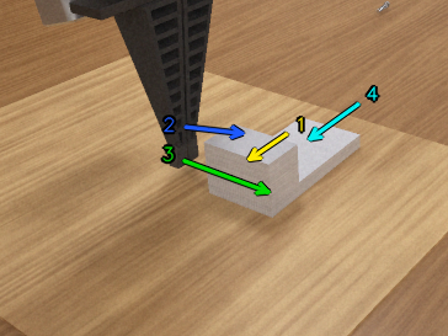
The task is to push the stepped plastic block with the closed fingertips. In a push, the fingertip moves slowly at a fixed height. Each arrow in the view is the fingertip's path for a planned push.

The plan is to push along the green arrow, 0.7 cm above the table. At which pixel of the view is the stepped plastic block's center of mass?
[272, 162]

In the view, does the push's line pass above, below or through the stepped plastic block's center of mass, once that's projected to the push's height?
Below it

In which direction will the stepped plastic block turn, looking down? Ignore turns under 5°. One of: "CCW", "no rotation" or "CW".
CCW
